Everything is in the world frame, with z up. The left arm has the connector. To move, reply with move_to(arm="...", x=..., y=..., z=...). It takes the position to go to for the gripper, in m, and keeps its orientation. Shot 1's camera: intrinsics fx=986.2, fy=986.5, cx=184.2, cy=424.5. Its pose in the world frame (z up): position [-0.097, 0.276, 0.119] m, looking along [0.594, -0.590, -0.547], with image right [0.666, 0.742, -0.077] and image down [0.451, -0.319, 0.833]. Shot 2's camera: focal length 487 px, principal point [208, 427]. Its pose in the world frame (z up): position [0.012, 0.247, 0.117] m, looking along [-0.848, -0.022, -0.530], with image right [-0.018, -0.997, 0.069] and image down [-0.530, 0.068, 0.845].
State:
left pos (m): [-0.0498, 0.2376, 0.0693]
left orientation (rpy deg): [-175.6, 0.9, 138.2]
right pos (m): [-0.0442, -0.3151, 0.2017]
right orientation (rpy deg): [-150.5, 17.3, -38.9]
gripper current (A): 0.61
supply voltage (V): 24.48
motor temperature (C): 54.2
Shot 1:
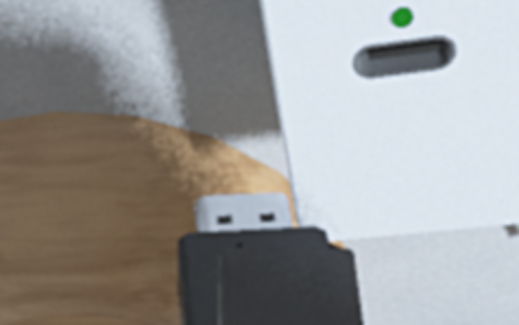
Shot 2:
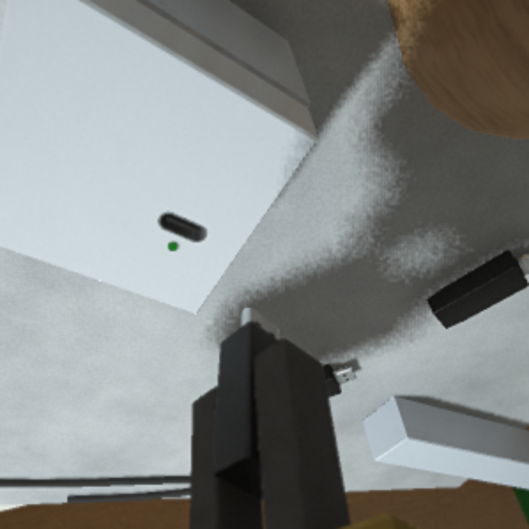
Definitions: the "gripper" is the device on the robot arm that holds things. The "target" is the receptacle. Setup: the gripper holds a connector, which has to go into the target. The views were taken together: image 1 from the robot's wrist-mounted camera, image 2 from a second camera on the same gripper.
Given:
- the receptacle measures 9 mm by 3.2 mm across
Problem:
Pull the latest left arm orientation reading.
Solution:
[-175.6, 0.9, 138.2]
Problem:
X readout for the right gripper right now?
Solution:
-0.0442 m
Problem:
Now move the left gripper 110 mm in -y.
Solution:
move_to(arm="left", x=-0.0498, y=0.1276, z=0.0693)
